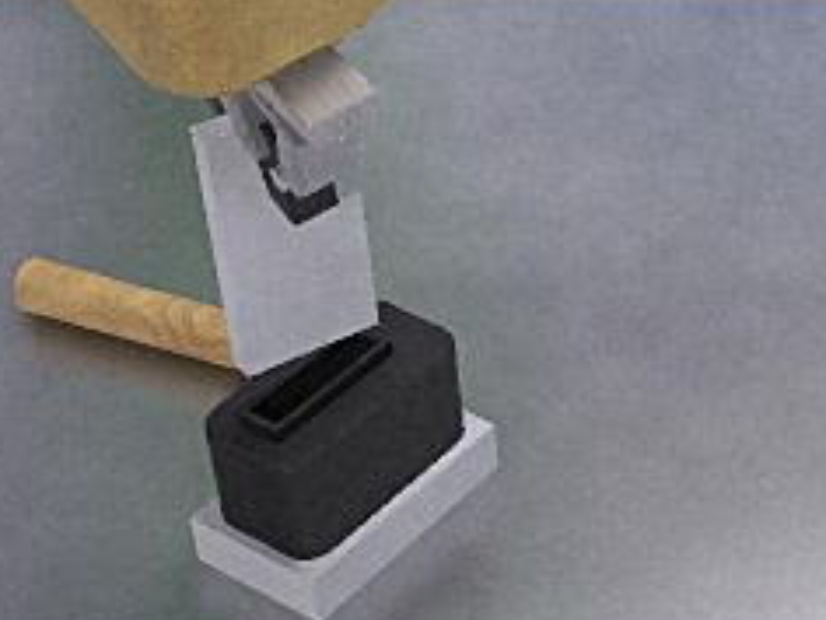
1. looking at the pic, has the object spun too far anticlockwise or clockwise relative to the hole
clockwise
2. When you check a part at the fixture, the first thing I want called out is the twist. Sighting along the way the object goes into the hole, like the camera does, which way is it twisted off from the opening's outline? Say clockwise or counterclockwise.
clockwise
